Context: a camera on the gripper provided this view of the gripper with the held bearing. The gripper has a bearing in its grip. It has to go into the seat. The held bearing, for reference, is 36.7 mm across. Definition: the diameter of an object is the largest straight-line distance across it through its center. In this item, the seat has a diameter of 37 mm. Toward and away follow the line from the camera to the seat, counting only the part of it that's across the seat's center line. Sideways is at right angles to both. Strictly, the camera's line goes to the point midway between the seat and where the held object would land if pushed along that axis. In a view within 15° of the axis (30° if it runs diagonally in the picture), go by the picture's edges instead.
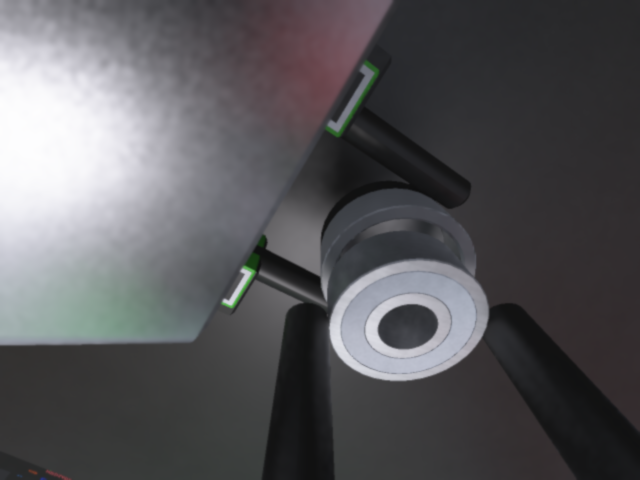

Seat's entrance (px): (397, 278)
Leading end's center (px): (394, 291)
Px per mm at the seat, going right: 3.5
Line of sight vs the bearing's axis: 39 degrees
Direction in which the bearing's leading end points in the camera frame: [0.00, -0.45, 0.89]
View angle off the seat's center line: 37 degrees
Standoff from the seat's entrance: 0.006 m
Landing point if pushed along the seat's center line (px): (389, 278)
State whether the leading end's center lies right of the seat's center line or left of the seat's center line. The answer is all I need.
Left
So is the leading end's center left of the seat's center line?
Yes
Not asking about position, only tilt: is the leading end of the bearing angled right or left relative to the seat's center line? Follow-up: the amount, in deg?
0 degrees
